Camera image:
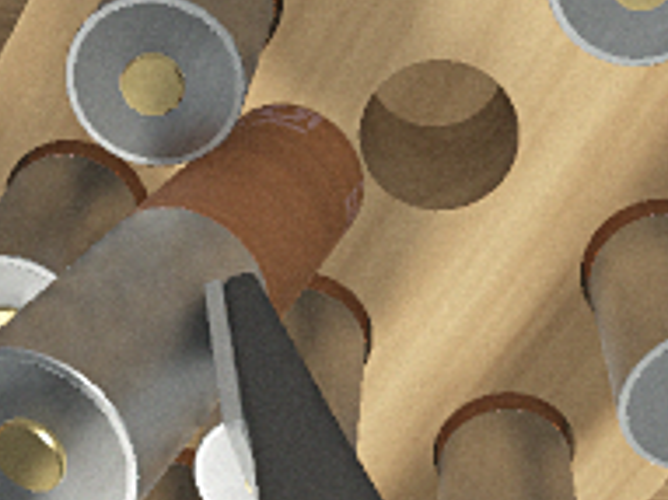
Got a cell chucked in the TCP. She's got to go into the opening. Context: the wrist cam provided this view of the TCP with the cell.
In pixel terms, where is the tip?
[289, 176]
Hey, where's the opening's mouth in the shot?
[439, 136]
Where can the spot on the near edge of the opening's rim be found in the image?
[446, 59]
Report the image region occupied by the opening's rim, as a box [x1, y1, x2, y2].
[359, 59, 519, 210]
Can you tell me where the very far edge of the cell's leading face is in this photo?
[285, 246]
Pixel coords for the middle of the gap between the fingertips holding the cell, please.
[104, 376]
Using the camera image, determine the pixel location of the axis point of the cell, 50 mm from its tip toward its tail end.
[128, 350]
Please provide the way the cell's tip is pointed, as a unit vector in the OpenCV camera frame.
[0.45, -0.33, 0.83]
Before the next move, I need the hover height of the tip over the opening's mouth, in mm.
13.4 mm
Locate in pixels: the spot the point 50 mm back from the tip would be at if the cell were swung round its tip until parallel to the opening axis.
[244, 375]
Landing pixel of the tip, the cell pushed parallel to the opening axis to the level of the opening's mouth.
[297, 139]
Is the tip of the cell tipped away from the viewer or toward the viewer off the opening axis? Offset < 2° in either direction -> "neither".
neither
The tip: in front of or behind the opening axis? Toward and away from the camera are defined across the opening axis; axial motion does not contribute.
behind
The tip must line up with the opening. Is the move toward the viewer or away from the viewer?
toward
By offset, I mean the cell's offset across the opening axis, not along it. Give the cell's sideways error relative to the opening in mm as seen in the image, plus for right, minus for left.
-20.2 mm
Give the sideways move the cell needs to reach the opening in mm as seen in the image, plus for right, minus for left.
+20.2 mm
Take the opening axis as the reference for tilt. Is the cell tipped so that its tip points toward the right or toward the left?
Its tip points toward the right.
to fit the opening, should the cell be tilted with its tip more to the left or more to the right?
left
